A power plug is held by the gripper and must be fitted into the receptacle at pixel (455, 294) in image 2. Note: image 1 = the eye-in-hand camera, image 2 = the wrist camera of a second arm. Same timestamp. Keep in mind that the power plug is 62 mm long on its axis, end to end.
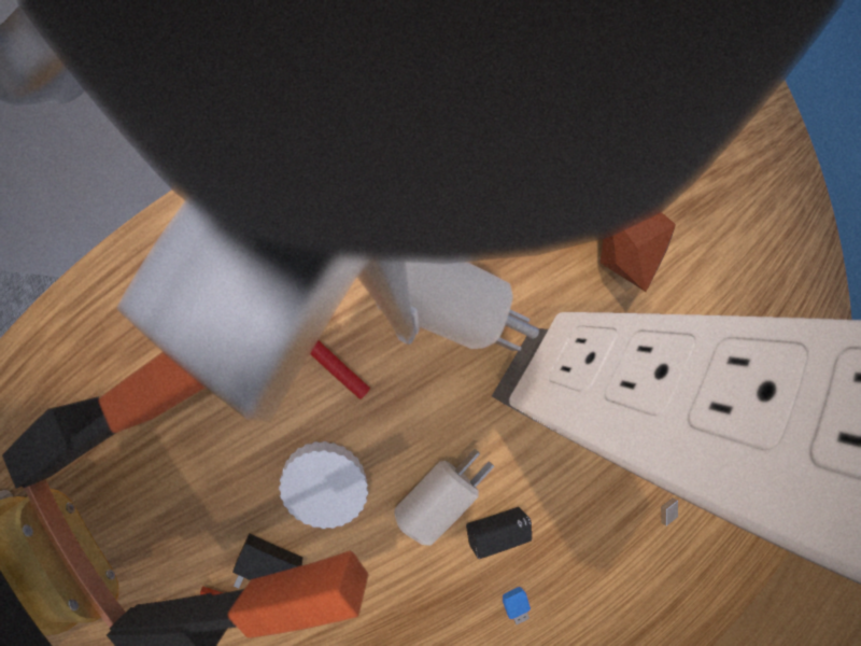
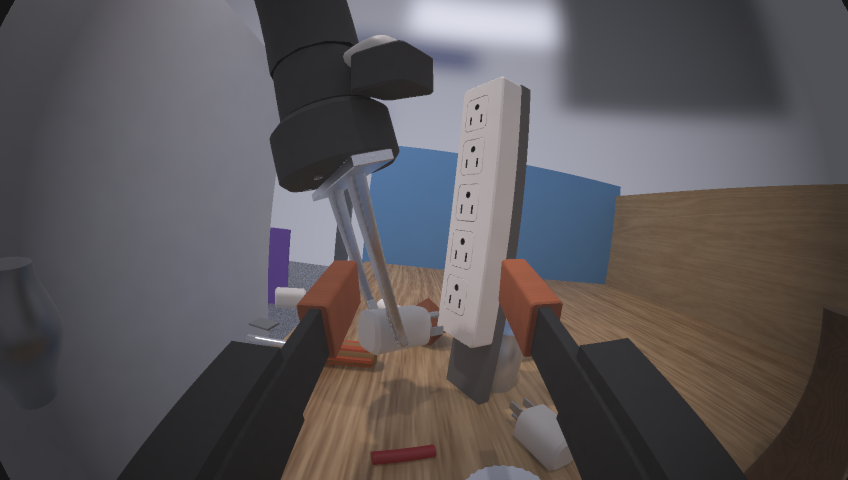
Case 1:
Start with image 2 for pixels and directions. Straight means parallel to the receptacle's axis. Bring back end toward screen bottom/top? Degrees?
Toward screen top, 3°
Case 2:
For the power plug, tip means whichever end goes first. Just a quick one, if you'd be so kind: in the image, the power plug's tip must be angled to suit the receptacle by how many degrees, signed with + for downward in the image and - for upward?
+3°
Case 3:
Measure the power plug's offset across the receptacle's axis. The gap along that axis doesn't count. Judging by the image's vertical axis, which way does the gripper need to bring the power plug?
Up
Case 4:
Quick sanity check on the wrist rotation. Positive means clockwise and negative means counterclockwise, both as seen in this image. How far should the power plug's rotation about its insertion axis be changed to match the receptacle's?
9°
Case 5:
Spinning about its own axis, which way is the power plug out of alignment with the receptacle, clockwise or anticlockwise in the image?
It's out anticlockwise.
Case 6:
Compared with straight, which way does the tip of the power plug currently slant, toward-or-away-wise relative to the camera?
Away from the camera
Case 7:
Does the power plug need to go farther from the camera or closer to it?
Closer to the camera, by 7 mm.
